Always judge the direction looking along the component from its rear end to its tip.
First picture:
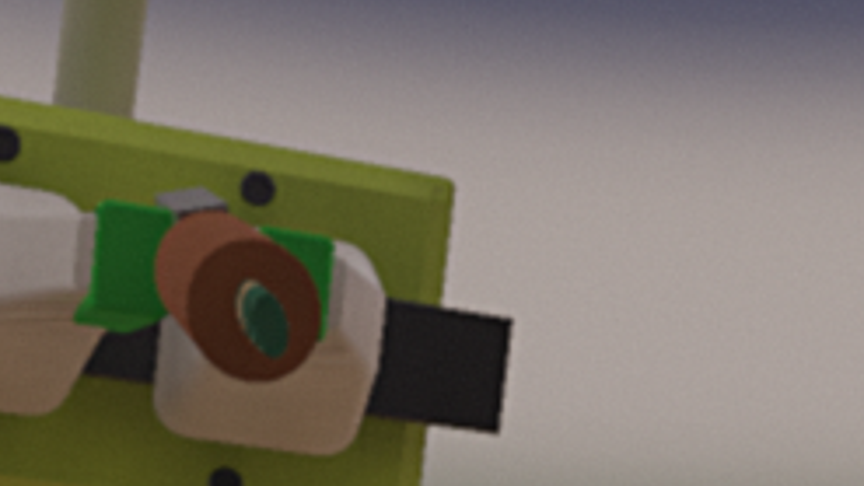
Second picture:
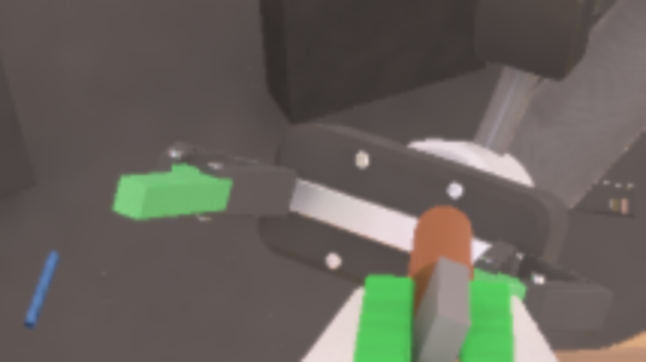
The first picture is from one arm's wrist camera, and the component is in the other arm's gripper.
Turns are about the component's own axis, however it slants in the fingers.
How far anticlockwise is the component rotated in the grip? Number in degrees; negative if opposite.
-18.5

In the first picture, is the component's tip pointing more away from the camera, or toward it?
Toward

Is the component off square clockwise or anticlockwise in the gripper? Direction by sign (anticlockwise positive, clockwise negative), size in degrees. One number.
-18.5
